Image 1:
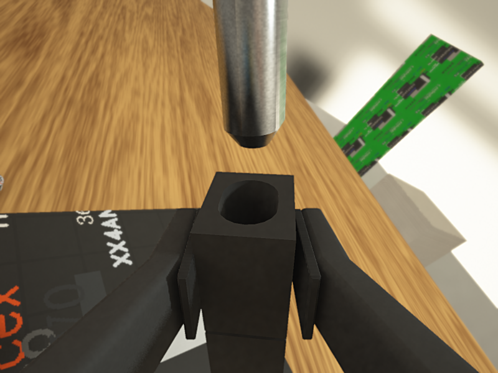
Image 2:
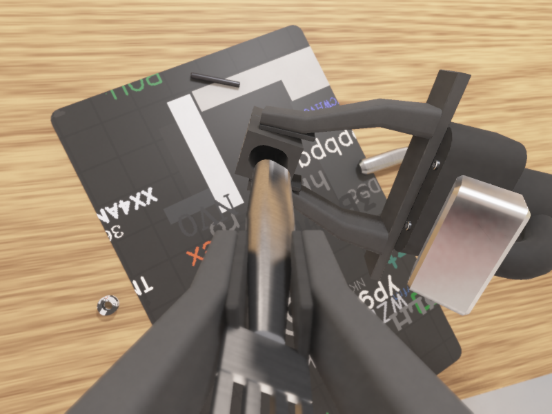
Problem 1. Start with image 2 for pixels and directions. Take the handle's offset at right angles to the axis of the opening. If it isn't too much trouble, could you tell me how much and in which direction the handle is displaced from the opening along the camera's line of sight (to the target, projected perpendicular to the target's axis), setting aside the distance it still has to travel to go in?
1.3 mm toward the camera

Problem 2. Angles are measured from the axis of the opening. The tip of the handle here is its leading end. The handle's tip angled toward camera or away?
toward

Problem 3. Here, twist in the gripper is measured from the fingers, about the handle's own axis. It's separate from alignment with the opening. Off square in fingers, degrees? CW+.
+30°

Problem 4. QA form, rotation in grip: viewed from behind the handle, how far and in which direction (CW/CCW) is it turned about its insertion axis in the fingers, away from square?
30° CW

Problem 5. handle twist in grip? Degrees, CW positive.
+30°

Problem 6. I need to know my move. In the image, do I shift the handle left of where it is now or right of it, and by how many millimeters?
Left of it, 1.7 mm

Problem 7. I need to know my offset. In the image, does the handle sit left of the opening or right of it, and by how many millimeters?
Right of it, 1.7 mm

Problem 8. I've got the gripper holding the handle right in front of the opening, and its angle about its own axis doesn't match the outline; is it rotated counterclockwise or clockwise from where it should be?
It's rotated 12° clockwise from where it should be.

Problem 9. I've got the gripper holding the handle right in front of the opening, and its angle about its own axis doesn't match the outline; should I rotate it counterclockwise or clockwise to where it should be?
Rotate it 12° counterclockwise.

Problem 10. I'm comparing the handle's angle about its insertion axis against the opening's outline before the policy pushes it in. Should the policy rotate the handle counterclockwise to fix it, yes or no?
Yes.
